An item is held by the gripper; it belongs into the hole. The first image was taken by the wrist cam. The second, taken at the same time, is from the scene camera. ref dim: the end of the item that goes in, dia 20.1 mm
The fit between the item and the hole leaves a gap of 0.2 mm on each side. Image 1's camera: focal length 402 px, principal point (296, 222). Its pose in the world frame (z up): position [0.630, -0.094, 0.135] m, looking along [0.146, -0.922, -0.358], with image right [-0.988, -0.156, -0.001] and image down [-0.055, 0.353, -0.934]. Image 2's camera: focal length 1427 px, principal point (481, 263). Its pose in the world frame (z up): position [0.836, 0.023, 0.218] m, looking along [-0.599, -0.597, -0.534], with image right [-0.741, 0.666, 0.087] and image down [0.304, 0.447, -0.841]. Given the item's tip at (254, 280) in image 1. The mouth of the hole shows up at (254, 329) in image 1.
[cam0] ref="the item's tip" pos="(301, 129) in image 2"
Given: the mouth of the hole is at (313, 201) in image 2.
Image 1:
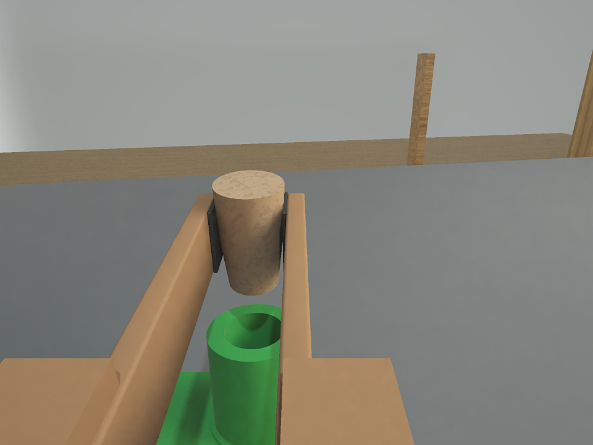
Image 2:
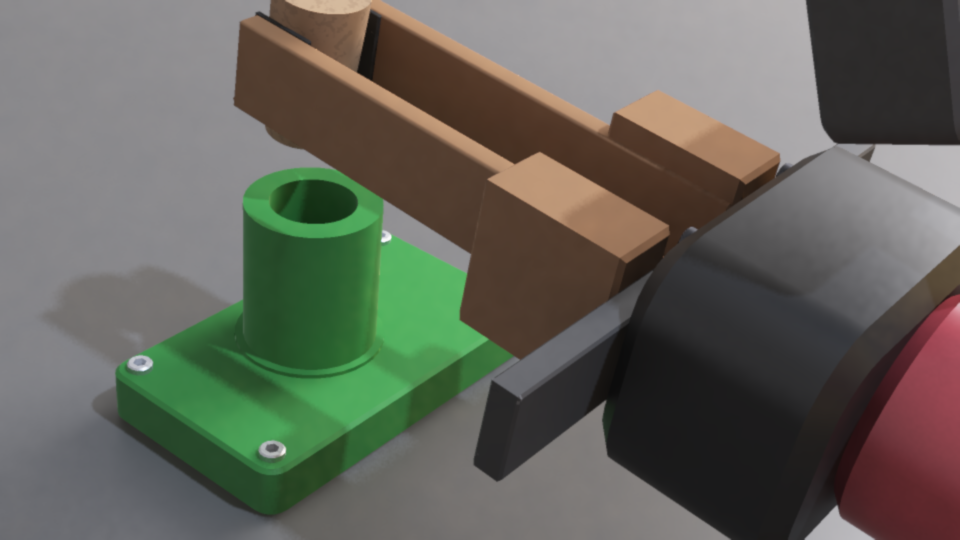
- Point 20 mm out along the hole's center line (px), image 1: (251, 278)
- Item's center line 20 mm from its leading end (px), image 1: (251, 228)
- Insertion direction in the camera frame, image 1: [0.00, 0.93, 0.36]
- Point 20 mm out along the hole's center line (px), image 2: (315, 123)
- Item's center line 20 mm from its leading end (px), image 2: (313, 52)
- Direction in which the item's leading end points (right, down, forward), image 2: [-0.20, 0.78, 0.59]
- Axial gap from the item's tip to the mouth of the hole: 16.9 mm
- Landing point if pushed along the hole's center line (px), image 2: (300, 193)
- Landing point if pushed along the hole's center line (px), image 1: (255, 322)
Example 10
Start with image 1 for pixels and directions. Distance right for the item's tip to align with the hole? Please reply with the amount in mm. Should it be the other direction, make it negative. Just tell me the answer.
-0.7
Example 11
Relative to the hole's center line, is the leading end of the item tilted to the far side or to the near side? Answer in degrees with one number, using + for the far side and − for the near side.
8
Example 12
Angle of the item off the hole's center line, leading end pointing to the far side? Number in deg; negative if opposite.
8
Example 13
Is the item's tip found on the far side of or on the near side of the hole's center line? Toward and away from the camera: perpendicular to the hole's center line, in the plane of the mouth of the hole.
Far side
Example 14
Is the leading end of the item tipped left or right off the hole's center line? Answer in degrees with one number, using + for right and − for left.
1
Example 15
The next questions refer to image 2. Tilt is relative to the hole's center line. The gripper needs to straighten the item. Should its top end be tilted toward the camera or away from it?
away
